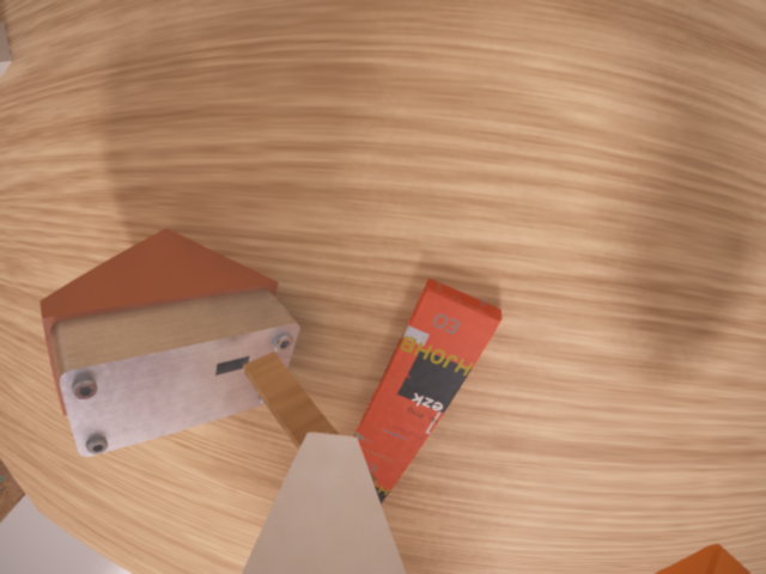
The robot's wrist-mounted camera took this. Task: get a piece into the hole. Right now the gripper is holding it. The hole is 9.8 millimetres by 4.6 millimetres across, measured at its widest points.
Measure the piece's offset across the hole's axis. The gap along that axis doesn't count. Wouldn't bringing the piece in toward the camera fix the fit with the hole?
No
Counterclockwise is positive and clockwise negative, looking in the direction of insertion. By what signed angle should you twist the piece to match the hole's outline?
-13.7°
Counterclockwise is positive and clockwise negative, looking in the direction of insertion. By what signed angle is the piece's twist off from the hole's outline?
+13.7°
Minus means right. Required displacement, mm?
6.3 mm
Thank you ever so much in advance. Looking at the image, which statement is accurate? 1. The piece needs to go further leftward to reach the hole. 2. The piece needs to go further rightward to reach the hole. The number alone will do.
1
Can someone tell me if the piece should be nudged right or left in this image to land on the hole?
It should be nudged left.
